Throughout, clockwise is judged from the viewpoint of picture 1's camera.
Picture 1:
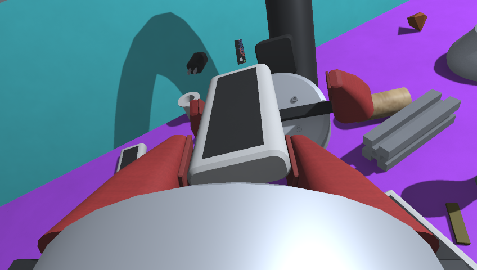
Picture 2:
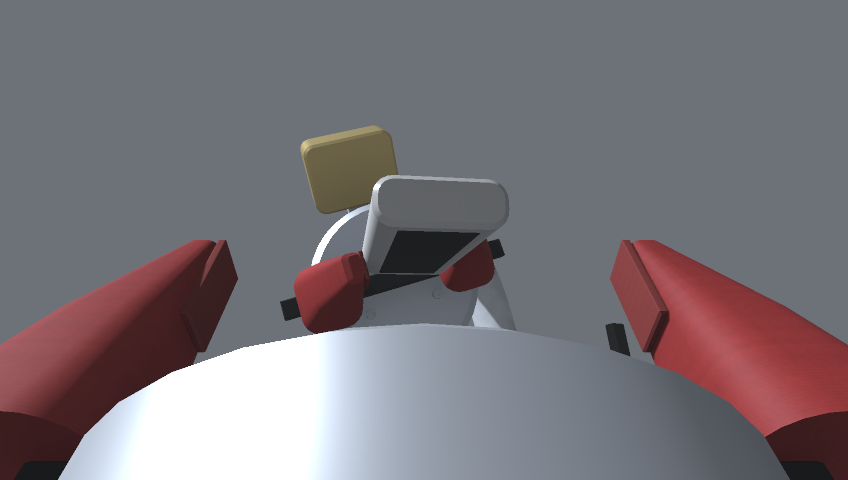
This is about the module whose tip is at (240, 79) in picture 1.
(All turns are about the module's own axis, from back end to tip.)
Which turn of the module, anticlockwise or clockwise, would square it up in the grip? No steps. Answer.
Clockwise

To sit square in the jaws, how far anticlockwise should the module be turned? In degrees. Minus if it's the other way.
-17
